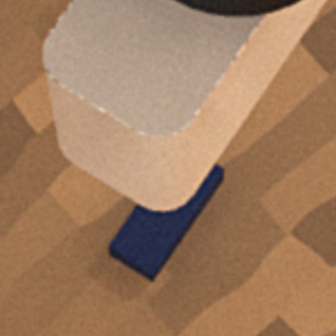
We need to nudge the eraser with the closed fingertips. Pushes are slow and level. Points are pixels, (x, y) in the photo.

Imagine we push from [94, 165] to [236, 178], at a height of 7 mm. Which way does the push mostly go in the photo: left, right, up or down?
right

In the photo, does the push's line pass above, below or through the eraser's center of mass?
Above it

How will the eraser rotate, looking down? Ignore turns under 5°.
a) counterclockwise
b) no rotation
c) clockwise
c
